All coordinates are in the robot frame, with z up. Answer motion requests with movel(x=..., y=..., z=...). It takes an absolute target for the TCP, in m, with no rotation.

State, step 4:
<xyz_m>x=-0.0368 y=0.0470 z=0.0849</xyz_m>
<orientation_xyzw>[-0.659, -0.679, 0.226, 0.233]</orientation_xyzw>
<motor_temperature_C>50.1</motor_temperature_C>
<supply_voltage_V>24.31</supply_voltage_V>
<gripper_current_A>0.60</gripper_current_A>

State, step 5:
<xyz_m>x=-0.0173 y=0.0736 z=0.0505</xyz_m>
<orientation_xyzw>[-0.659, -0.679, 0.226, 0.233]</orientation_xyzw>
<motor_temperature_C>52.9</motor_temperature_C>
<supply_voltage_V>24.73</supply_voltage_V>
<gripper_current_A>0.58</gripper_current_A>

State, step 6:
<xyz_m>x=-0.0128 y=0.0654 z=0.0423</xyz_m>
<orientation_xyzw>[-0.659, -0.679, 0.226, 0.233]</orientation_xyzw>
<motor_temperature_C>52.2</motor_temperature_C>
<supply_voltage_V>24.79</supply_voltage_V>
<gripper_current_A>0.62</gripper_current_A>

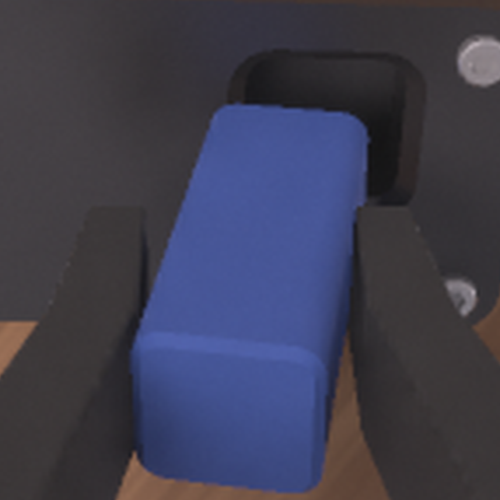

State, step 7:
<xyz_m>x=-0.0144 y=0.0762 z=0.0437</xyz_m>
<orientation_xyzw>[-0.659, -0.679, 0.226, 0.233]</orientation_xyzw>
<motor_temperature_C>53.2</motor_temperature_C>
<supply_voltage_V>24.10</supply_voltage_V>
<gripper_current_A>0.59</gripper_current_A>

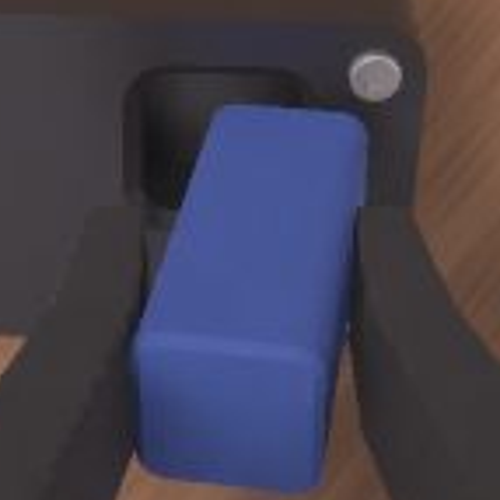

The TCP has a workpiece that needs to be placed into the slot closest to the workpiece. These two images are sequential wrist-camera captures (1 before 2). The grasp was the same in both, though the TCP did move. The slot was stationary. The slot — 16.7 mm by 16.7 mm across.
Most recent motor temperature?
53.2 C
